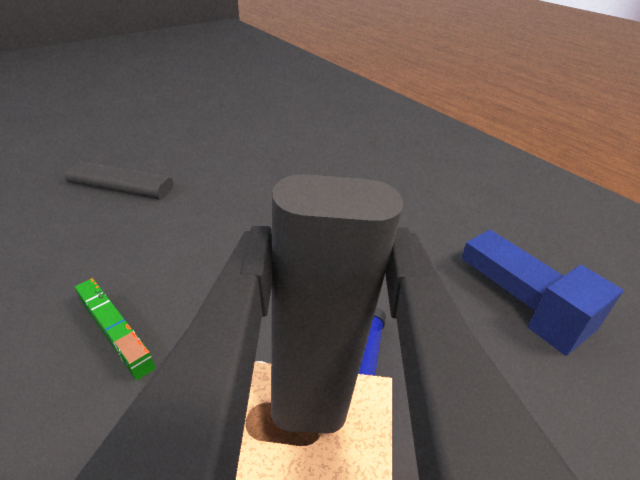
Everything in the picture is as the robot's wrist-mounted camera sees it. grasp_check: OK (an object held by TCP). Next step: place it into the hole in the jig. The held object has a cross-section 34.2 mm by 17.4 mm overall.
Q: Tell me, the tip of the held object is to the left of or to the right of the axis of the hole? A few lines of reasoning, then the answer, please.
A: Lower end at (308, 413), hole at (284, 423)
Gap along the axis ≈ 2.5 mm
Pushed straight in, it lands at (308, 415)
Its miss has a component of 24.8 px right
Scale that way ≈ 2.22 px/mm
Offset = 24.8 / 2.22 = 11.2 mm
Answer: Right
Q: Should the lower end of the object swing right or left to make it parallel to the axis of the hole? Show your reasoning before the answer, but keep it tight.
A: Lower end at (308, 413)
50 mm back along its center line: (317, 352)
If it were straight, that would be at (309, 344)
The difference has a component of 7.2 px right
At about 2.65 px/mm, that's 7.2 / 2.65 = 2.7 mm
Its back end leans asin(2.7 / 50) = 3° that way, so its lower end points left
Answer: Right
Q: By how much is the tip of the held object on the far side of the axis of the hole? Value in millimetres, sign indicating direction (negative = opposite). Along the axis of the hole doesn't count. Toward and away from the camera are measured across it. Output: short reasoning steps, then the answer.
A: Lower end at (308, 413), hole at (284, 423)
Gap along the axis ≈ 2.5 mm
Pushed straight in, it lands at (308, 415)
Its miss has a component of 6.3 px to the far side
Scale that way ≈ 2.1 px/mm
Offset = 6.3 / 2.1 = 3.0 mm
Answer: +3.0
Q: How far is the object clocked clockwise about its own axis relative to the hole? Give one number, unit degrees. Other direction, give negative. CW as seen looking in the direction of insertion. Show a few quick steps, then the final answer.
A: Across its lower end, its midline runs from (271, 410) to (346, 415)
Matched to the hole, that would run from (272, 407) to (345, 418)
So it's rolled about 6° counterclockwise
Answer: -6
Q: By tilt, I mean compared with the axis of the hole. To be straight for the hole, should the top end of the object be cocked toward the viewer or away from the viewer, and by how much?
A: Away from the viewer, 4°
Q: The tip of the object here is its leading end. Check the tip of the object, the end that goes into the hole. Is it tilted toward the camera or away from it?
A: Away from it
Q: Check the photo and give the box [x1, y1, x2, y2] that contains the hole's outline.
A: [245, 402, 322, 446]
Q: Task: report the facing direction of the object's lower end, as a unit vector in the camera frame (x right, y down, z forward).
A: [-0.08, 0.72, 0.69]
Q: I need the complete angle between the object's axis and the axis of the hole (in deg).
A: 5
